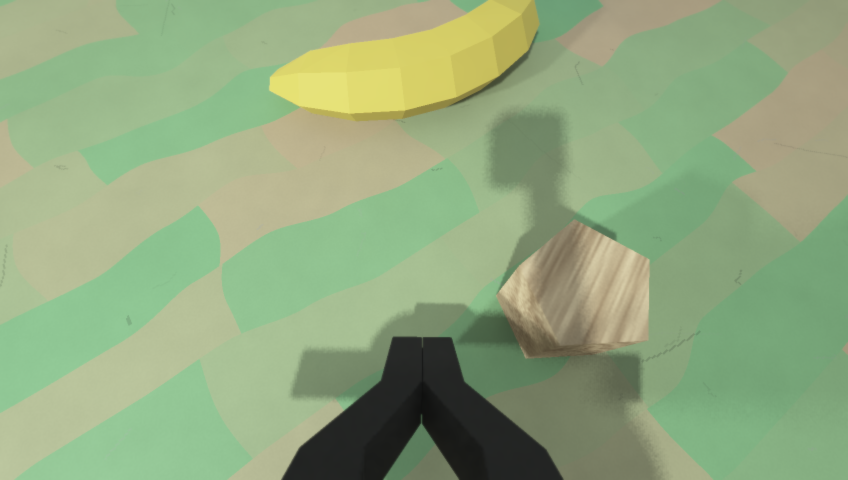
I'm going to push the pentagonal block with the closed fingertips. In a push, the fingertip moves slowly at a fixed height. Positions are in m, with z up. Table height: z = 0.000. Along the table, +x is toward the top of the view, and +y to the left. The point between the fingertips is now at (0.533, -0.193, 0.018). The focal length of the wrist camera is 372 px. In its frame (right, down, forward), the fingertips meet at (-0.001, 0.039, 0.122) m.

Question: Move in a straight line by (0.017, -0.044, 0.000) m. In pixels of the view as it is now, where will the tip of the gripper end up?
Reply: (546, 306)

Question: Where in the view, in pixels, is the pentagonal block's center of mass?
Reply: (567, 298)

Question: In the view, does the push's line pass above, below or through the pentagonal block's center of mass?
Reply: Through it

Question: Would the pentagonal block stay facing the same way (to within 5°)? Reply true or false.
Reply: true

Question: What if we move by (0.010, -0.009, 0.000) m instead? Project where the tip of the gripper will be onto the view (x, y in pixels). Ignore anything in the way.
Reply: (448, 327)
